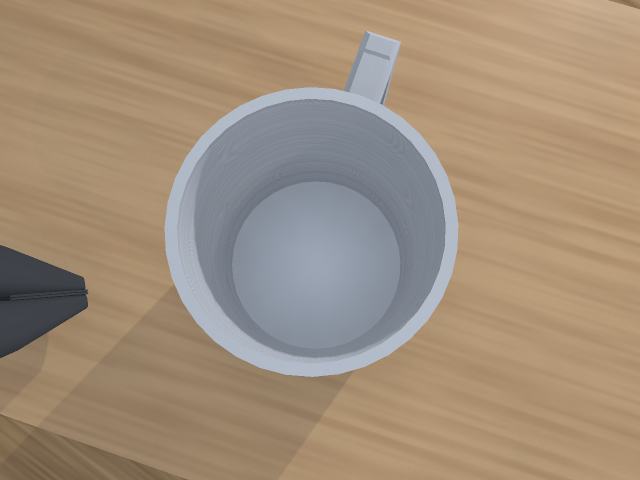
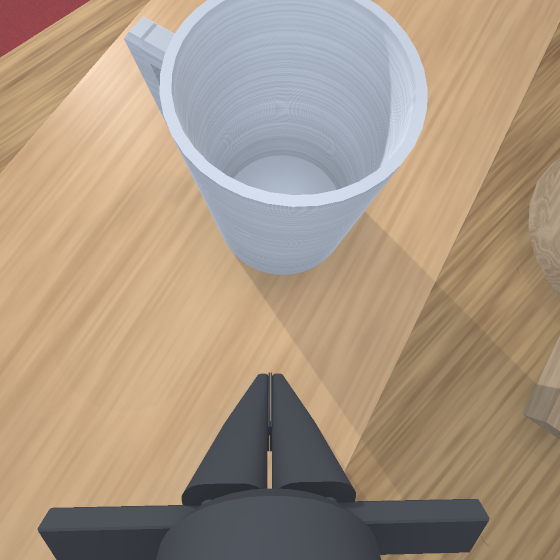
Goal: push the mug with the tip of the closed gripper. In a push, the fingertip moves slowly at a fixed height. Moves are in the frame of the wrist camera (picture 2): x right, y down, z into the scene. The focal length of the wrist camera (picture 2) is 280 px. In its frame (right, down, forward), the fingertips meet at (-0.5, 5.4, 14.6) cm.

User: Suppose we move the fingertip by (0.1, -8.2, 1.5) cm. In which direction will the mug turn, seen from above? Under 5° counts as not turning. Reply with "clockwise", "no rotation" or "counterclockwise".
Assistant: no rotation

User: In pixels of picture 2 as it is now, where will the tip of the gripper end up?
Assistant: (273, 232)

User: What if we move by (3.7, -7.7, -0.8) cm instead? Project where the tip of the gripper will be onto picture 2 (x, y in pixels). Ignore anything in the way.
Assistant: (344, 234)

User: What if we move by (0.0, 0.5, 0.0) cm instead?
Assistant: (270, 393)

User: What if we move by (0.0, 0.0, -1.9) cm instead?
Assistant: (268, 399)

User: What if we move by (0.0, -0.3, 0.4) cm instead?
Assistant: (270, 376)

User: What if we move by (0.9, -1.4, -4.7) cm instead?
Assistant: (290, 393)
